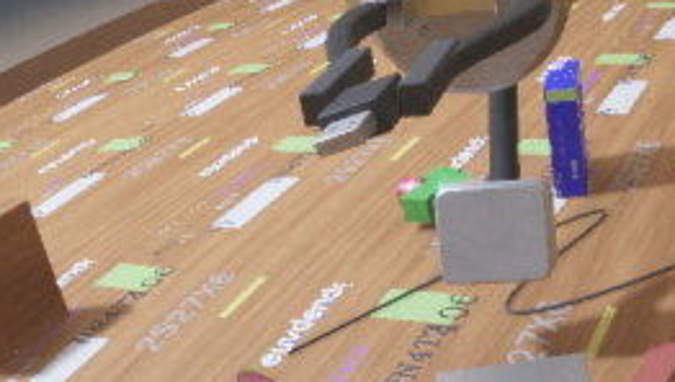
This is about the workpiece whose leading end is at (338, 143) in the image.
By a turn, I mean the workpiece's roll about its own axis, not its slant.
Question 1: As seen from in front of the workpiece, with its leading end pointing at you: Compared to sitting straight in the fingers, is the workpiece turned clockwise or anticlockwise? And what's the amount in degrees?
13 degrees anticlockwise
